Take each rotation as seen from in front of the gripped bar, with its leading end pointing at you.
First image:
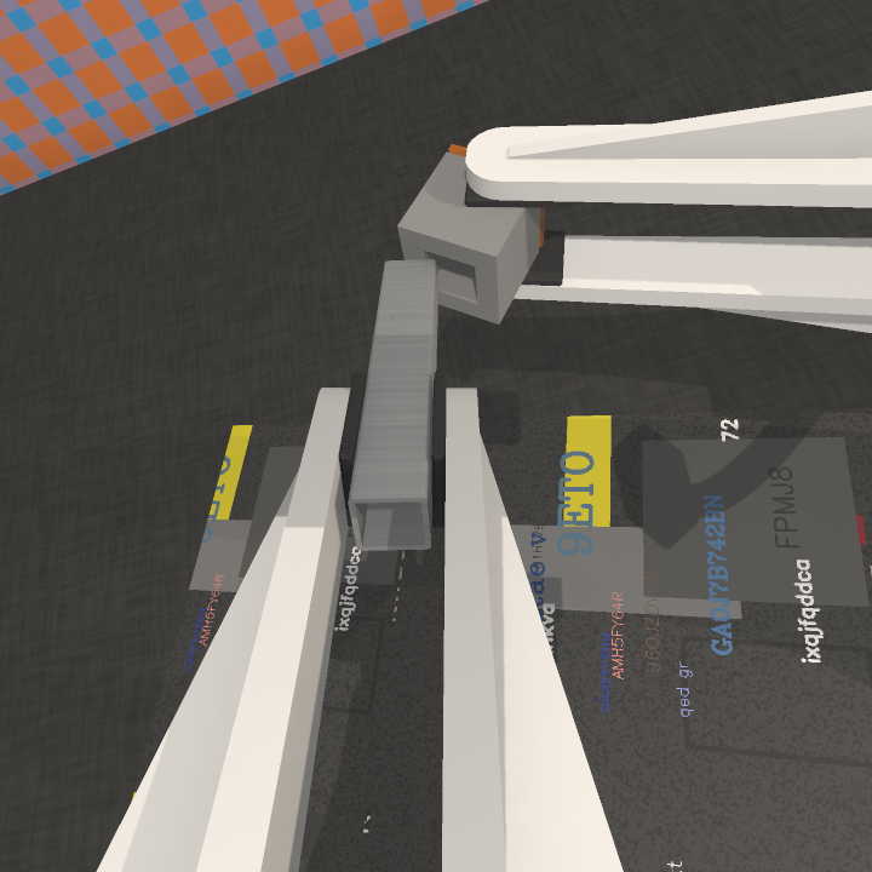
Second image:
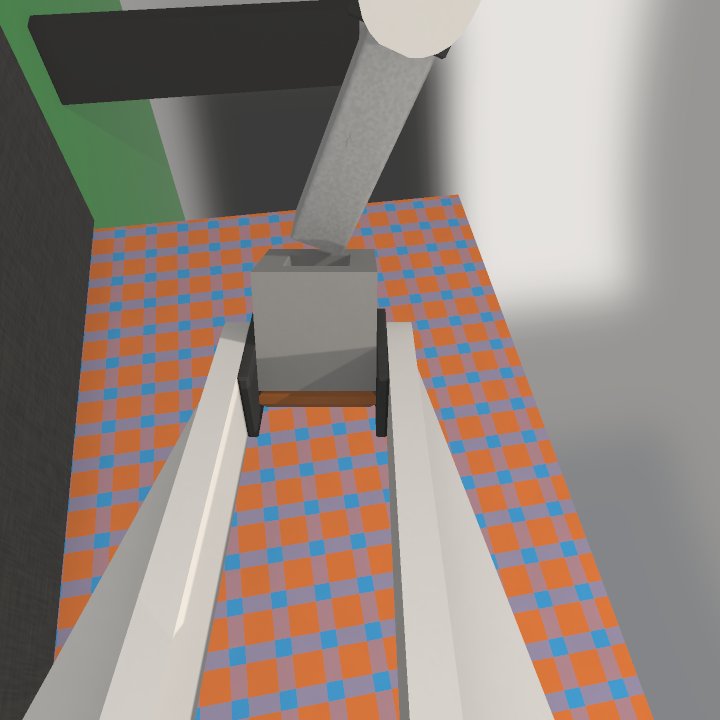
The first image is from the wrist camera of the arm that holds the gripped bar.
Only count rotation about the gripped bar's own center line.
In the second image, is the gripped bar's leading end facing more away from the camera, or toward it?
Away
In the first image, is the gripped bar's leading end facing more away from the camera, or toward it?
Away
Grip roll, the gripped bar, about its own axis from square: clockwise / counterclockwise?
Clockwise
